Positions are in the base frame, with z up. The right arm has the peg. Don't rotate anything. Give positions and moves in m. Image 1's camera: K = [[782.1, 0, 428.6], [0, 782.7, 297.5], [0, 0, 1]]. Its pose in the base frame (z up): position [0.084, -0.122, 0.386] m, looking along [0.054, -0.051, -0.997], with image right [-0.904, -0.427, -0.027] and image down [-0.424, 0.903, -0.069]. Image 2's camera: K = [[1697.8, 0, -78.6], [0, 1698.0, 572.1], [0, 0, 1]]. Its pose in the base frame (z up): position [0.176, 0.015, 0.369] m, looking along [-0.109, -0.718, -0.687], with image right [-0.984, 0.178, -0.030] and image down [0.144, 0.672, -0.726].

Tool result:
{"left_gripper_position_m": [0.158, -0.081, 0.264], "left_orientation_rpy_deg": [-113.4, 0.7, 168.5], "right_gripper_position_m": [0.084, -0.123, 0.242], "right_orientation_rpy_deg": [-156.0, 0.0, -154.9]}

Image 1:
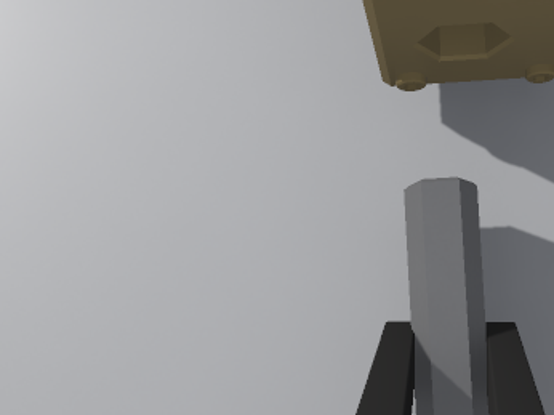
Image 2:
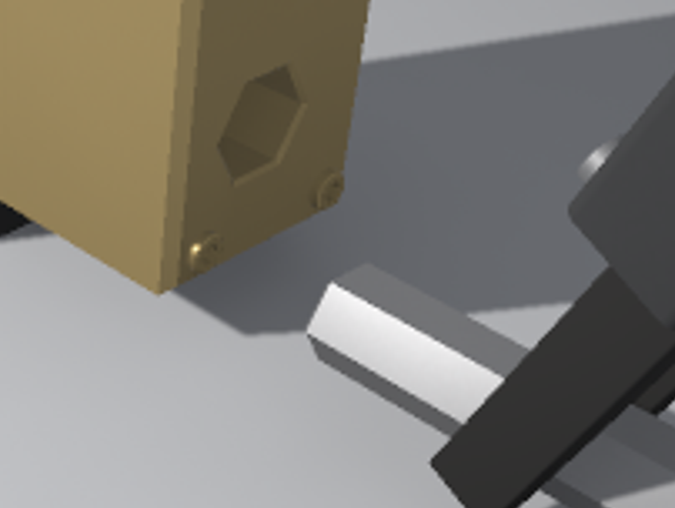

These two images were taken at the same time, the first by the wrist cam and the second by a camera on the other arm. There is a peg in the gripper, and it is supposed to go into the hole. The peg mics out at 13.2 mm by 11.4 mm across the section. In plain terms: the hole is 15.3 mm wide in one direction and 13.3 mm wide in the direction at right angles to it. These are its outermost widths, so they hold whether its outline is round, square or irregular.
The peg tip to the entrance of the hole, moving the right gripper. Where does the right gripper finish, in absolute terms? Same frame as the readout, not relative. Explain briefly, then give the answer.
Now at [0.084, -0.123, 0.242]
Move by [0.005, -0.020, 0.015]
x: 0.084 + 0.005 = 0.089
y: -0.123 - 0.020 = -0.143
z: 0.242 + 0.015 = 0.257
Final answer: [0.089, -0.143, 0.257]
